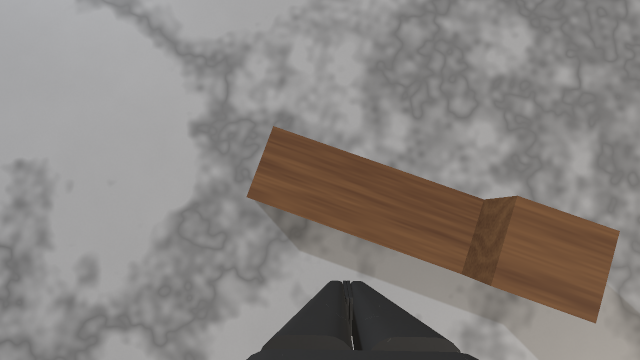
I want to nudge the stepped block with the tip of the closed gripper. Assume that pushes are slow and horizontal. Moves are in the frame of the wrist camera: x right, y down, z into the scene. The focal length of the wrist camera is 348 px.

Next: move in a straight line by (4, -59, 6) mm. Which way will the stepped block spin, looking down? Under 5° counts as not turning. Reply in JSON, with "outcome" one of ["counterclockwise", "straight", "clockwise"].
{"outcome": "clockwise"}

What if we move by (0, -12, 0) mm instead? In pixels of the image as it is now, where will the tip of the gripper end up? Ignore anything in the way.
(345, 272)
